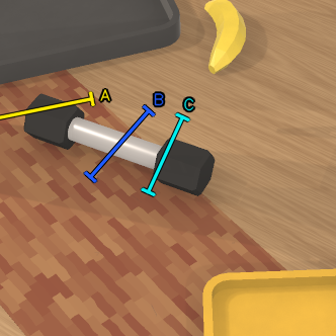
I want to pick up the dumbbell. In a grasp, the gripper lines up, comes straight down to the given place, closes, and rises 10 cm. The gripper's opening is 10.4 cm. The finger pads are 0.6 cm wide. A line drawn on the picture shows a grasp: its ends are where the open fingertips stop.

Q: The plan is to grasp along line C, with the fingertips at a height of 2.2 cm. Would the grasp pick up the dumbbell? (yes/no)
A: no
